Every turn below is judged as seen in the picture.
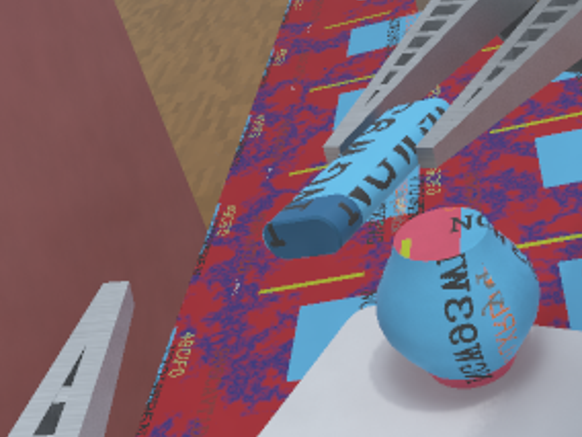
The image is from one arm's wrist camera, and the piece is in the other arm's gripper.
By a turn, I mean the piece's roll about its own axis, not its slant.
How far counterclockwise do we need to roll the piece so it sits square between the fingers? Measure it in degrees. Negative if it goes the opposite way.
-11

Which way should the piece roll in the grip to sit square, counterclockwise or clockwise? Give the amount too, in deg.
clockwise, 11 deg
